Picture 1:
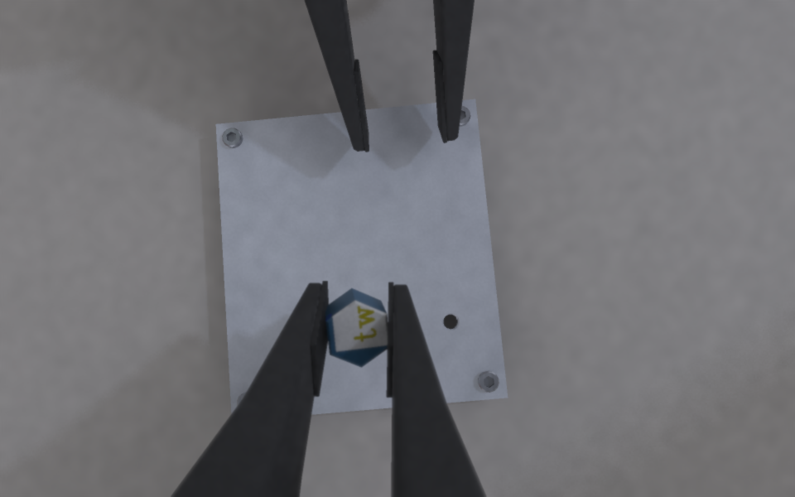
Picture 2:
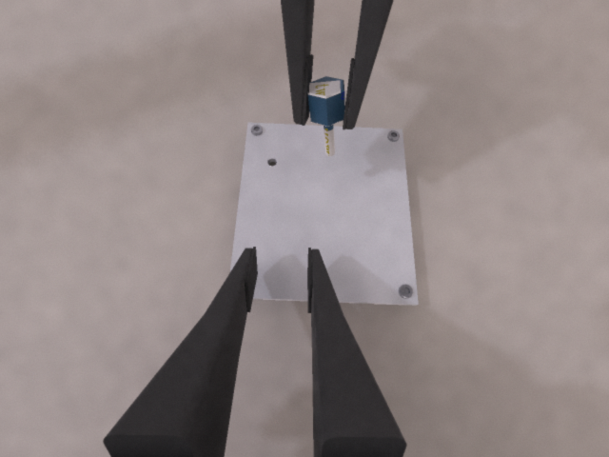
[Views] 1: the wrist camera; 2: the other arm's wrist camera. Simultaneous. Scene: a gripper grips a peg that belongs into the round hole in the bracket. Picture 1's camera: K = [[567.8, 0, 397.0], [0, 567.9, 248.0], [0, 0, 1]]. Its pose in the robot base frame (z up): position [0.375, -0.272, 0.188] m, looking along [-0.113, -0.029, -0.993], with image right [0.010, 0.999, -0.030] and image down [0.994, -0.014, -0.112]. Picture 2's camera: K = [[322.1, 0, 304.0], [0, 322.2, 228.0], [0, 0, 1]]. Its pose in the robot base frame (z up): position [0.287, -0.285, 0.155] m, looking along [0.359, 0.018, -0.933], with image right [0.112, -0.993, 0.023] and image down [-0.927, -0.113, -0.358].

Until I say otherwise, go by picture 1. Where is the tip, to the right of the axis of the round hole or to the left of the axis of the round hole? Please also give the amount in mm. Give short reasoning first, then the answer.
Tip at (349, 298), round hole at (450, 321)
Gap along the axis ≈ 22.8 mm
Pushed straight in, it lands at (358, 300)
Its miss has a component of 92.6 px left
Scale that way ≈ 3.2 px/mm
Offset = 92.6 / 3.2 = 28.9 mm
So: left, 28.9 mm
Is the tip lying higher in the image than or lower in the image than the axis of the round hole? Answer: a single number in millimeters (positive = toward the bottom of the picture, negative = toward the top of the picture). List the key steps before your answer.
Tip at (349, 298), round hole at (450, 321)
Gap along the axis ≈ 22.8 mm
Pushed straight in, it lands at (358, 300)
Its miss has a component of 21.1 px toward the top of the picture
Scale that way ≈ 3.22 px/mm
Offset = 21.1 / 3.22 = 6.6 mm
So: -6.6
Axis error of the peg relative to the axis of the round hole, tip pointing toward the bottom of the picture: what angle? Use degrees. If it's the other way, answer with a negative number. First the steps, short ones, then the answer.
Tip at (349, 298)
30 mm back along its center line: (357, 332)
If it were straight, that would be at (334, 295)
The difference has a component of 37.0 px toward the bottom of the picture
At about 4.53 px/mm, that's 37.0 / 4.53 = 8.2 mm
Its tail end leans asin(8.2 / 30) = 16° that way, so its tip points toward the top of the picture
So: -16
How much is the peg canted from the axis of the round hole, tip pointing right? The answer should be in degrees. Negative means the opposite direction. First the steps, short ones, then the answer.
Tip at (349, 298)
30 mm back along its center line: (357, 332)
If it were straight, that would be at (334, 295)
The difference has a component of 23.0 px right
At about 4.49 px/mm, that's 23.0 / 4.49 = 5.1 mm
Its tail end leans asin(5.1 / 30) = 10° that way, so its tip points left
So: -10
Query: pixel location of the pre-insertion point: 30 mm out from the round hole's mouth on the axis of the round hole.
(457, 323)
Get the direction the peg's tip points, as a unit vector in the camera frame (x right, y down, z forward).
[-0.14, -0.16, 0.98]
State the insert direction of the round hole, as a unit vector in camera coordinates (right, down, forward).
[0.03, 0.11, 0.99]
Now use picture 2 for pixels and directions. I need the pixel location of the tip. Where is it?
(330, 153)
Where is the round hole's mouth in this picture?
(272, 161)
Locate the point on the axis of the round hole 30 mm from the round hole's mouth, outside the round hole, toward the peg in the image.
(267, 123)
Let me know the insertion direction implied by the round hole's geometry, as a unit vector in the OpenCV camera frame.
[-0.02, 0.36, 0.93]
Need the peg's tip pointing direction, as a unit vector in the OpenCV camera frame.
[0.11, 0.61, 0.78]
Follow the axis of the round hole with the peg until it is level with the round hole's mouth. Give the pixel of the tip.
(326, 179)
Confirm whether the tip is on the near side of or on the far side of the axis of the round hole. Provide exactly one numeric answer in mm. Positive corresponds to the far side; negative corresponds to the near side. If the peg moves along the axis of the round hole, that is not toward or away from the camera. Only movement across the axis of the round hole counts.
-9.9
